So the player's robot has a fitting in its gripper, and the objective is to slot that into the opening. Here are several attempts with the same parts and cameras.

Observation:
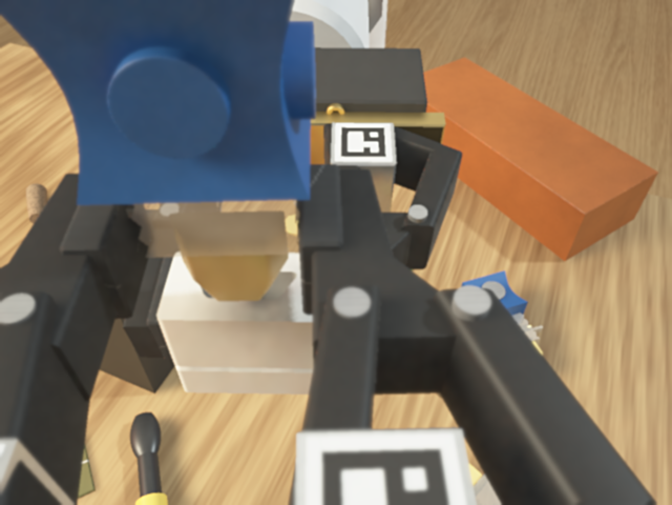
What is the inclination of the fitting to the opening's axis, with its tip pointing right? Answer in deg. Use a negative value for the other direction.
1
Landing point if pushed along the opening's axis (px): [241, 301]
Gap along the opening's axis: 2.5 mm

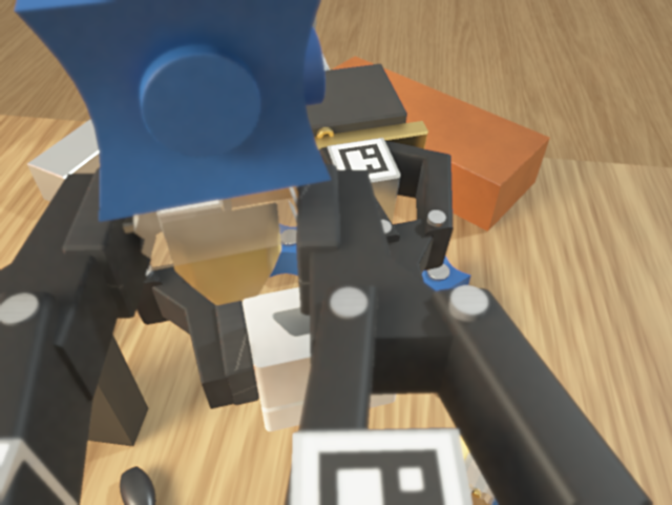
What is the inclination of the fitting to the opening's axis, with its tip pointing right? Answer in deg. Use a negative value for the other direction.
0
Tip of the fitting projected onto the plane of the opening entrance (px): [242, 328]
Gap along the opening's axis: 11.1 mm

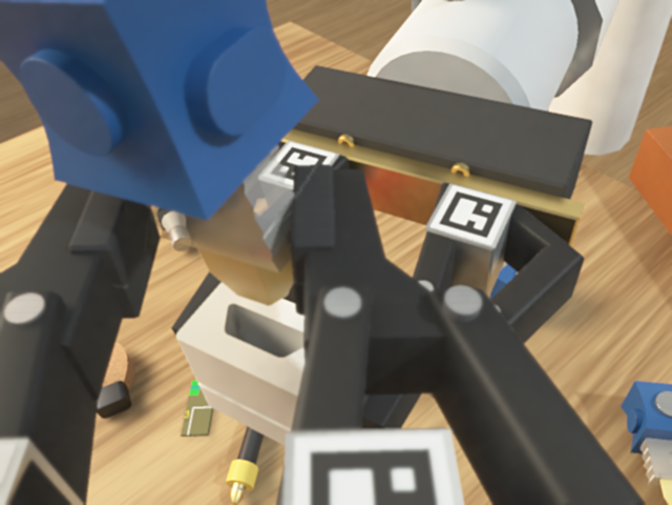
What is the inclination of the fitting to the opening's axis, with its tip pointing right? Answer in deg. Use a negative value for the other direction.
6
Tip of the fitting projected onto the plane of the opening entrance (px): [266, 324]
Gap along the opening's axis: 9.7 mm

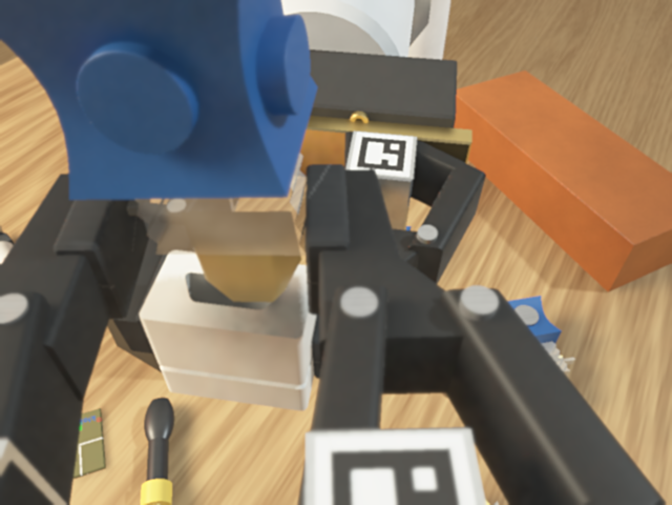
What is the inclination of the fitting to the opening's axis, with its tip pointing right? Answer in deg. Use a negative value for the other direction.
6
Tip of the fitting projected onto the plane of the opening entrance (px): [255, 299]
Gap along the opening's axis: 1.6 mm
